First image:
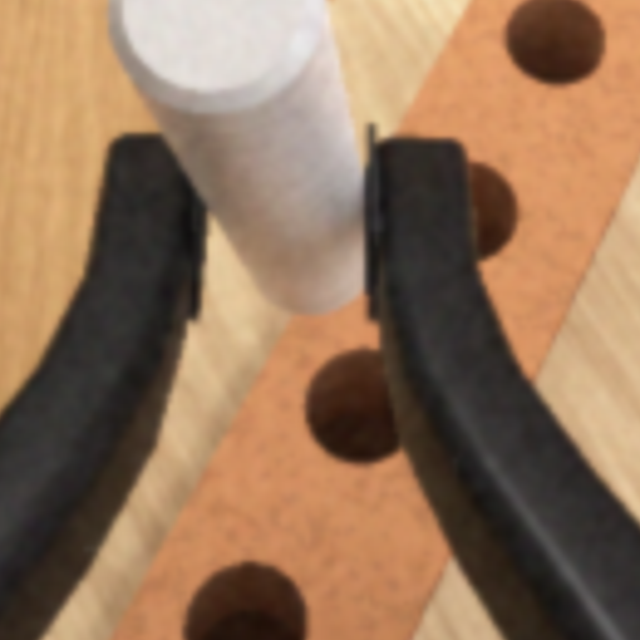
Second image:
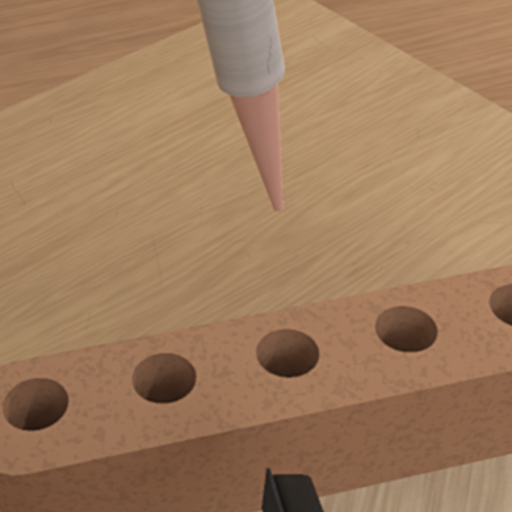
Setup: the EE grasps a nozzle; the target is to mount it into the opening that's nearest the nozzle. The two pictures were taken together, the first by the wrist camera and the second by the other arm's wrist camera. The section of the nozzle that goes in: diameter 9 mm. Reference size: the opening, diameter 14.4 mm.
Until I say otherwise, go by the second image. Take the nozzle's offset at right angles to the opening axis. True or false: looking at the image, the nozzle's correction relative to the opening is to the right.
True
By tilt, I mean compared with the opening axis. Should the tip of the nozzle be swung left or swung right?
It should be swung left.
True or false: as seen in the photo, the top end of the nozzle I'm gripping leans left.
True
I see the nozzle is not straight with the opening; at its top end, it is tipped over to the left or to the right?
It is tipped to the left.
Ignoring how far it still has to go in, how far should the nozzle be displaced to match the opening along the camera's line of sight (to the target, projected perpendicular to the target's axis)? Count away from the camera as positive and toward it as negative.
-3.2 mm
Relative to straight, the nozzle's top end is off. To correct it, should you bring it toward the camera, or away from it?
away
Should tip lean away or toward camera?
toward
